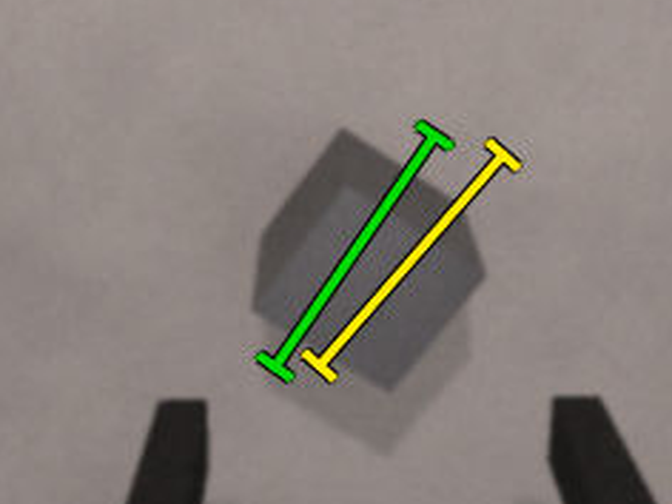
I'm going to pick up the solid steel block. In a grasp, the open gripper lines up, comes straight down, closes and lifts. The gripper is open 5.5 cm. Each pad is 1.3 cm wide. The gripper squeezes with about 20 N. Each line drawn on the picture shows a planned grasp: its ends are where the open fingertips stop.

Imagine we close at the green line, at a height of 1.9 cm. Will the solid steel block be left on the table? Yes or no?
No
